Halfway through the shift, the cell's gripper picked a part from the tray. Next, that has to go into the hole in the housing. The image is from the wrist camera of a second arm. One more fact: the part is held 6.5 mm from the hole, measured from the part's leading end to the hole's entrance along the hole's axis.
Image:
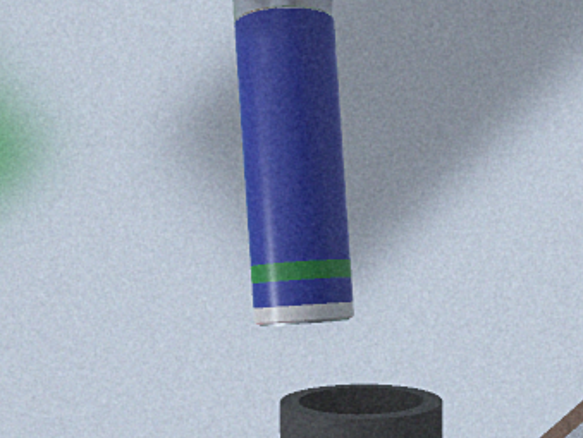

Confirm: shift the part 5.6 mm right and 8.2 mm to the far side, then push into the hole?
Not yet. That move goes the wrong way. Tilt the part's back end 3 deg right and 6 deg to the near side, pivoting on its tip. Move the part 5.6 mm right and 8.2 mm to the near side. Then slide it straight in.
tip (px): [304, 322]
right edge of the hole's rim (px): [423, 399]
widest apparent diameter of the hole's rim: 125 px
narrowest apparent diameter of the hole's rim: 27 px
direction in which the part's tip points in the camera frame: [0.07, 1.00, 0.00]
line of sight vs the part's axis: 89 deg
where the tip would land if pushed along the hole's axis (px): [305, 384]
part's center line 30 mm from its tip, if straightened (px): [301, 30]
